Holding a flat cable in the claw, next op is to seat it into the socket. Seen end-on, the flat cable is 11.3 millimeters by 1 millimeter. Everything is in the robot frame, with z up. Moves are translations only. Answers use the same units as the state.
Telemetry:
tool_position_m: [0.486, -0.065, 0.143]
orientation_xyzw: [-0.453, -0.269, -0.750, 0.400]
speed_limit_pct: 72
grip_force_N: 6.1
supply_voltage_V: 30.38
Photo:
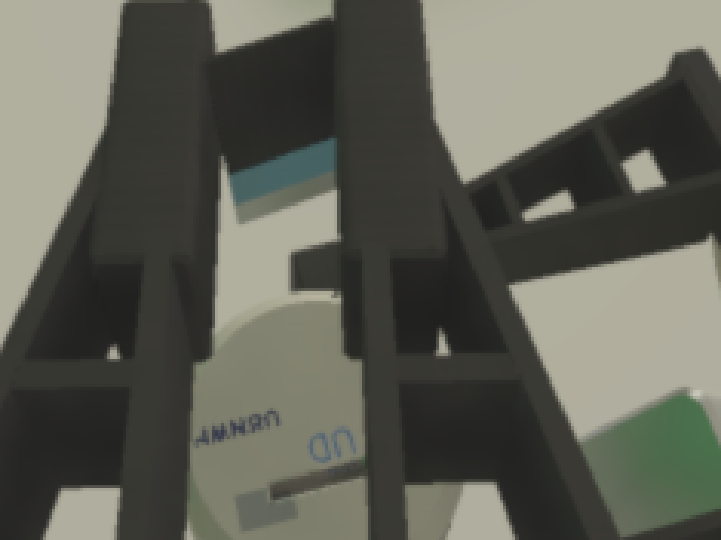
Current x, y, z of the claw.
[0.486, -0.065, 0.143]
